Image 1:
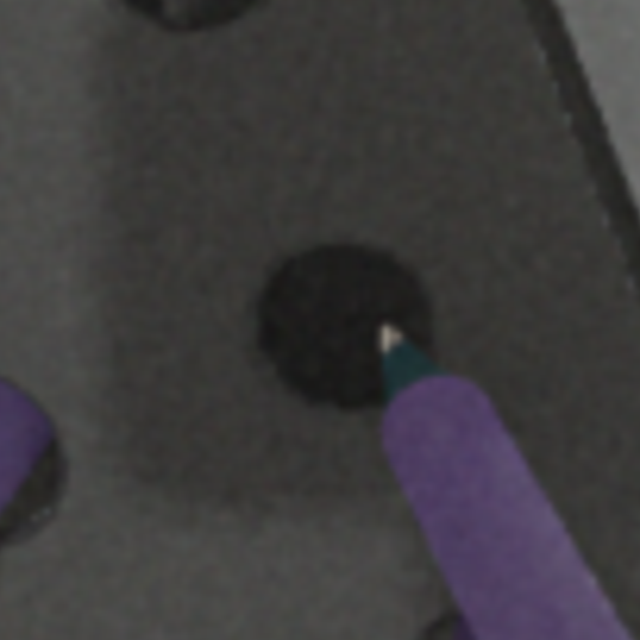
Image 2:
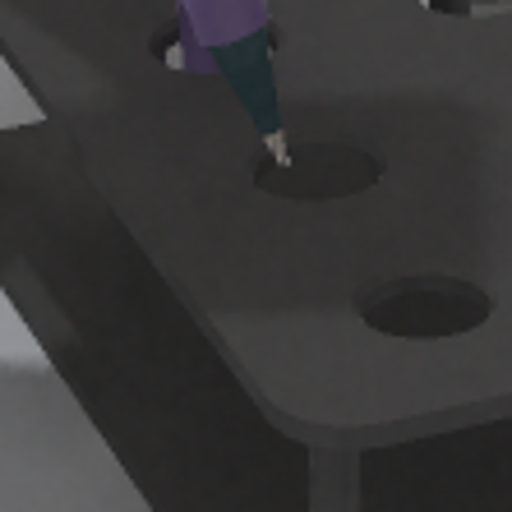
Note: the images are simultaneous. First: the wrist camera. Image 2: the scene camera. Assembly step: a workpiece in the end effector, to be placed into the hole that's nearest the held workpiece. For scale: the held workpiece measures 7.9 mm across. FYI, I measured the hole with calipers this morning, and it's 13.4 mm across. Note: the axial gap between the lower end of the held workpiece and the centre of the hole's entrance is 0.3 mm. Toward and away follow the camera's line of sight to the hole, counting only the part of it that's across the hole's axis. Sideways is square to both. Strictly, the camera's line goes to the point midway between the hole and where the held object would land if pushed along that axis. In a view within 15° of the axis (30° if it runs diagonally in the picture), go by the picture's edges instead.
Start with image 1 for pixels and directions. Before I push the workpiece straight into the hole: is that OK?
No. Swing the workpiece's tail end 20° left and 3° toward the camera, pivoting on its leading end. Move the workpiece 3.1 mm left. Then slide it straight in.
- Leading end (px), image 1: [387, 332]
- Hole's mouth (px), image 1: [342, 333]
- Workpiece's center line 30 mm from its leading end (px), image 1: [493, 532]
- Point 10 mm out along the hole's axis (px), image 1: [326, 372]
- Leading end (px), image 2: [284, 165]
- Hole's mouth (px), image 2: [316, 165]
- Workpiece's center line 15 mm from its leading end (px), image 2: [235, 34]
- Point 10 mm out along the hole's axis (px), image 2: [312, 79]
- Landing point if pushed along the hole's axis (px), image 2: [284, 167]
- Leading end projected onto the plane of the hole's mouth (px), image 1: [387, 331]
